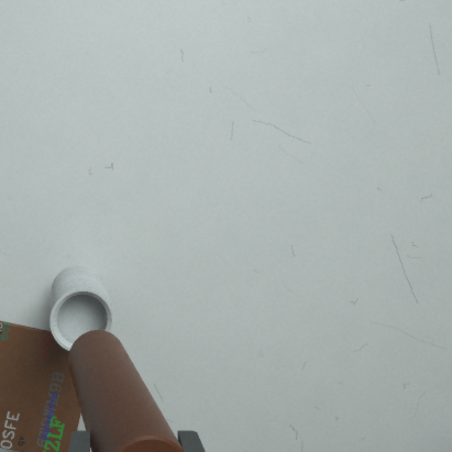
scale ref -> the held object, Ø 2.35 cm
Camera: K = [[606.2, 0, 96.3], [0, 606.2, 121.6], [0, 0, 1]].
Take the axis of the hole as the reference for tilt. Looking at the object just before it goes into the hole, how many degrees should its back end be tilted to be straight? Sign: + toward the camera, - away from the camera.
-2°
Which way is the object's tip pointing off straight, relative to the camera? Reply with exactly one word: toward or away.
away
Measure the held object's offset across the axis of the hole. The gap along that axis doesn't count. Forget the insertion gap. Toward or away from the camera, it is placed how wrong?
Too far away from the camera
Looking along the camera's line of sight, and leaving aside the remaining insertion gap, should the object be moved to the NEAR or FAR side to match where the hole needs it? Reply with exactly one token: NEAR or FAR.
NEAR
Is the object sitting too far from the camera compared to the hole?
Yes
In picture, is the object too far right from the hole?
Yes
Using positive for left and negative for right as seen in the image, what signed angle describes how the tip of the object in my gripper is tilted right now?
5°
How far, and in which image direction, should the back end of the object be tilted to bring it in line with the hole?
5° to the left
